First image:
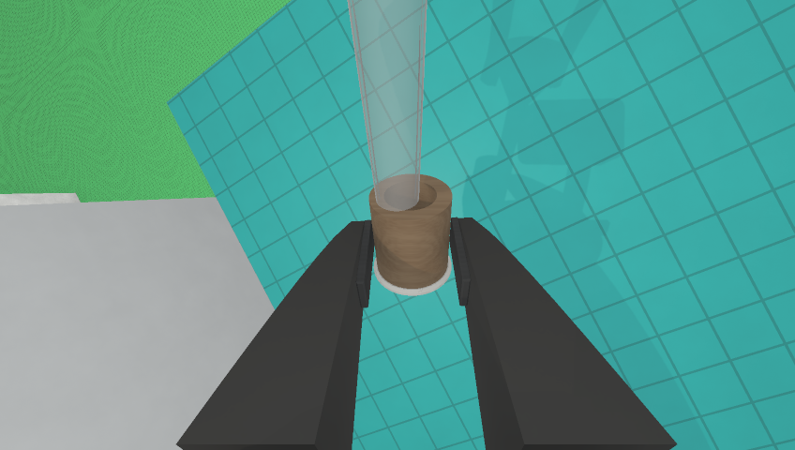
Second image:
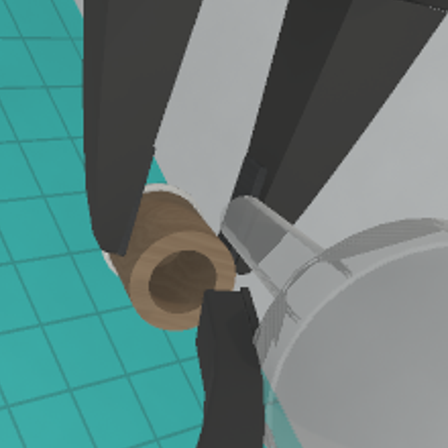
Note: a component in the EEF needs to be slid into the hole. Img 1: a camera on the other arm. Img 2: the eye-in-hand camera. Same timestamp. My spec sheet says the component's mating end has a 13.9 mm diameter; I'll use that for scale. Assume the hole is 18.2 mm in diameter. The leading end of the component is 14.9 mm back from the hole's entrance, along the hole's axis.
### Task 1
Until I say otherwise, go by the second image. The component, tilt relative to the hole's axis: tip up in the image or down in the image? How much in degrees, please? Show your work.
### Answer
Tip at [242, 219]
50 mm back along its center line: [329, 303]
If it were straight, that would be at [328, 311]
The difference has a component of 8.8 px up in the image
At about 4.96 px/mm, that's 8.8 / 4.96 = 1.8 mm
Its tail end leans asin(1.8 / 50) = 2° that way, so its tip points down in the image
Answer: Down, 2°
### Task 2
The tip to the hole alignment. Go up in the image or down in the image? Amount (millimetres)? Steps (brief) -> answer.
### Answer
Tip at [242, 219], hole at [182, 282]
Gap along the axis ≈ 14.9 mm
Pushed straight in, it lands at [223, 198]
Its miss has a component of 83.4 px up in the image
Scale that way ≈ 3.69 px/mm
Offset = 83.4 / 3.69 = 22.6 mm
Answer: Down, 22.6 mm
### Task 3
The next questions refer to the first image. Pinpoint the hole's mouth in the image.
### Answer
[410, 194]
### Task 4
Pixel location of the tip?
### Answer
[397, 197]
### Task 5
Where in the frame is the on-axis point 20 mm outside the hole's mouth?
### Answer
[408, 139]
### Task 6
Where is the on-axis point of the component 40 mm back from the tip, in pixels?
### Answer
[388, 15]
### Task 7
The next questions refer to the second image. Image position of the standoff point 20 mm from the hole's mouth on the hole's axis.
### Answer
[204, 316]
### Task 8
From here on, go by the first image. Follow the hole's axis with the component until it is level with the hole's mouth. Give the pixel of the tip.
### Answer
[400, 241]
